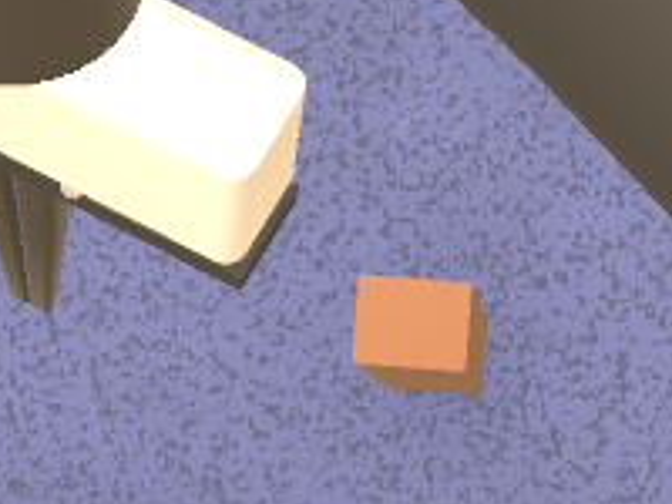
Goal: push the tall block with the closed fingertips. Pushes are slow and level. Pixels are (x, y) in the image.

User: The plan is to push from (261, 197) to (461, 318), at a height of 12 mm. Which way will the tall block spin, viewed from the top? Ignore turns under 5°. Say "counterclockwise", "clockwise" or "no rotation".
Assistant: clockwise
